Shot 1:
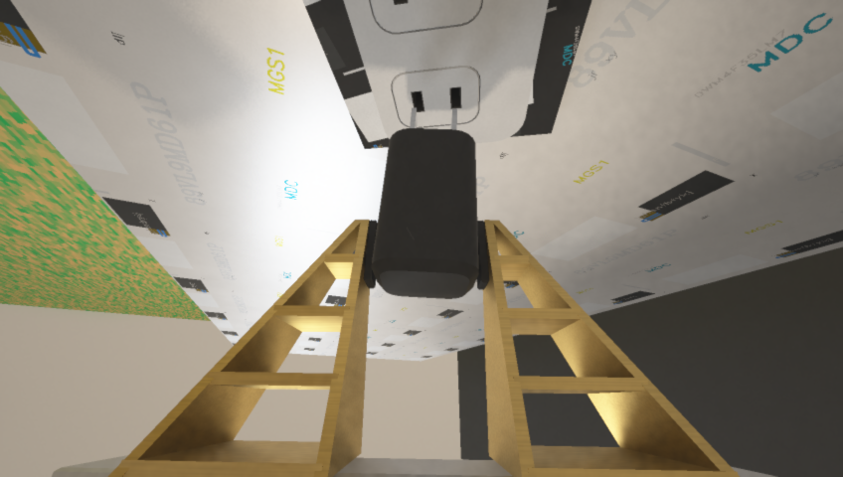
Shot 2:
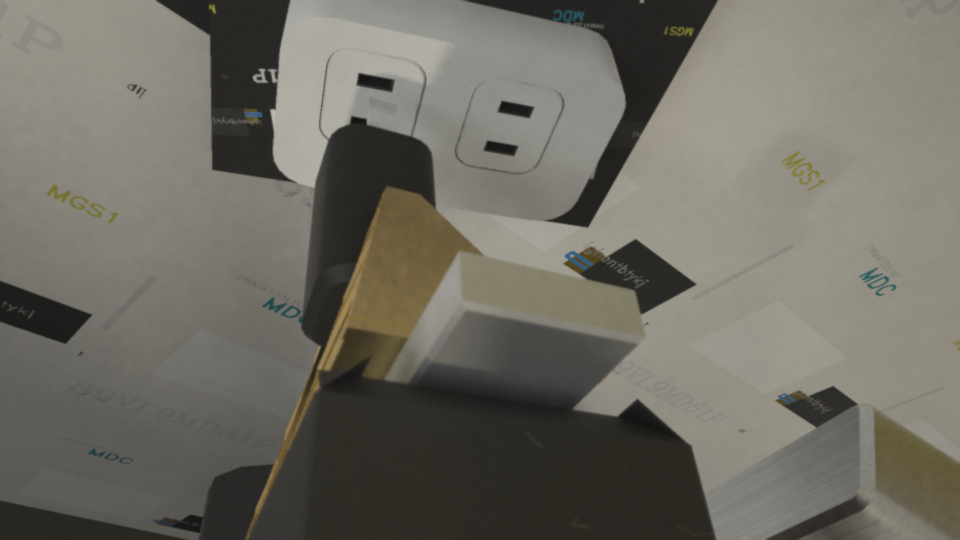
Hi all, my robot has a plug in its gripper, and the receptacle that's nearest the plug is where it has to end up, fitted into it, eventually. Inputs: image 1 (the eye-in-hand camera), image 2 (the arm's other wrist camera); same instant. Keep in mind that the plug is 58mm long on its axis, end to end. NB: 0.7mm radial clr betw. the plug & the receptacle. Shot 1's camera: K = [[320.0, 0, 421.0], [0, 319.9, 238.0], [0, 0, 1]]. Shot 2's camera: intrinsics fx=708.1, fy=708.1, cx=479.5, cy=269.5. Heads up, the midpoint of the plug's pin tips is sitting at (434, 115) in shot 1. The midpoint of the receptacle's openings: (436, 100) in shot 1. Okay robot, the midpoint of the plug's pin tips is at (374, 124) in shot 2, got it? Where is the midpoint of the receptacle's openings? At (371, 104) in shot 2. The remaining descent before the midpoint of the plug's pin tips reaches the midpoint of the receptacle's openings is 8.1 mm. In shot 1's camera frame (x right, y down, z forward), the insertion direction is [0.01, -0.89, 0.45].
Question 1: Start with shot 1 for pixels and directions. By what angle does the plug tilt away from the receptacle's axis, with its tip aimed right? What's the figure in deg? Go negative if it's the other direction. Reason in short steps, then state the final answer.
Tip at (434, 115)
50 mm back along its center line: (426, 257)
If it were straight, that would be at (434, 258)
The difference has a component of 8.9 px left
At about 4.0 px/mm, that's 8.9 / 4.0 = 2.2 mm
Its rear end leans asin(2.2 / 50) = 3° that way, so its tip points right
Answer: 3
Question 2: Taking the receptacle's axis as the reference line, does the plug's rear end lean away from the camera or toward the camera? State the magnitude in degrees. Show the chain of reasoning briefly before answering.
Tip at (434, 115)
50 mm back along its center line: (426, 257)
If it were straight, that would be at (434, 258)
The difference has a component of 1.3 px toward the camera
At about 1.6 px/mm, that's 1.3 / 1.6 = 0.8 mm
Its rear end leans asin(0.8 / 50) = 1° that way, so its tip points away from the camera
Answer: 1 degree toward
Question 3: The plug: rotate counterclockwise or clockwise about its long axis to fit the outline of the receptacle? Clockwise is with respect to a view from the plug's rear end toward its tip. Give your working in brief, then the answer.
Across its tip, its midline runs from (412, 115) to (456, 116)
Matched to the receptacle, that would run from (412, 117) to (456, 114)
So it's rolled about 7° clockwise
Answer: counterclockwise
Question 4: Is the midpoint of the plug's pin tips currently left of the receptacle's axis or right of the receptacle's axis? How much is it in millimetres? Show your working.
Tip at (434, 115), receptacle at (436, 100)
Gap along the axis ≈ 8.1 mm
Pushed straight in, it lands at (434, 98)
Its miss has a component of 2.6 px left
Scale that way ≈ 2.99 px/mm
Offset = 2.6 / 2.99 = 0.9 mm
Answer: 0.9 mm left
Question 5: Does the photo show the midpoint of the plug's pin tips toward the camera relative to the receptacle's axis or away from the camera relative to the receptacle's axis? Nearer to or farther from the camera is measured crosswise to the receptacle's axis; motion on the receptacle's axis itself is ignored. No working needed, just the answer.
toward
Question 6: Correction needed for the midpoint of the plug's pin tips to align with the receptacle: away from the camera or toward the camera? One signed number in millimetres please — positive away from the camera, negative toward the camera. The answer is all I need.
0.8
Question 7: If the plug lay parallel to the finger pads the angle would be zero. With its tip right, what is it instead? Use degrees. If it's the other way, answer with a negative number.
3
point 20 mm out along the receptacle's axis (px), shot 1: (437, 145)
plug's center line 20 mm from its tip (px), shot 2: (373, 181)
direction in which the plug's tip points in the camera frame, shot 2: [-0.09, -0.75, 0.66]
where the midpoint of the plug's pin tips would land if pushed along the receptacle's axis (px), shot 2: (375, 102)
